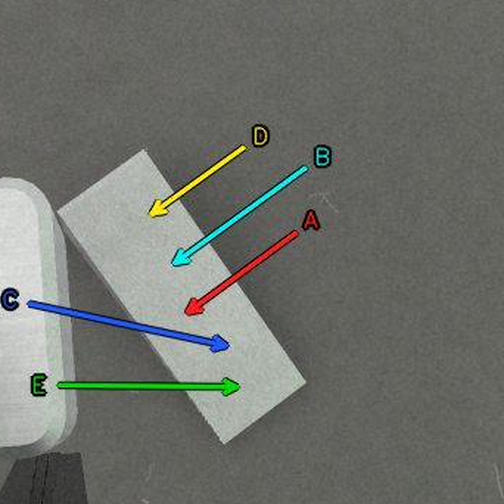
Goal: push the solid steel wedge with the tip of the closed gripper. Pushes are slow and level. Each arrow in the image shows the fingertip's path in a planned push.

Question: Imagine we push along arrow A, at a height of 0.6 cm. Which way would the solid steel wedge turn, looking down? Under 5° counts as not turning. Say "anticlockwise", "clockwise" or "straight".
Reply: clockwise

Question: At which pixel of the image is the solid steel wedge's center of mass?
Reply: (162, 272)

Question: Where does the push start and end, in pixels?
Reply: From (295, 233) to (188, 312)
